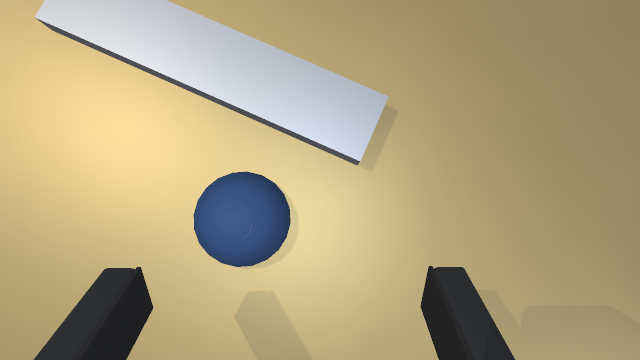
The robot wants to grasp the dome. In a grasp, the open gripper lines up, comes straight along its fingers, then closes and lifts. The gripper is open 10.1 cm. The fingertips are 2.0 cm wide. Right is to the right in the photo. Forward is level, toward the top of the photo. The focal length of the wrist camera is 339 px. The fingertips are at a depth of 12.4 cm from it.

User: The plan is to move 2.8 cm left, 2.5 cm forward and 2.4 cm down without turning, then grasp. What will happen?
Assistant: The fingers miss it, and close on air.
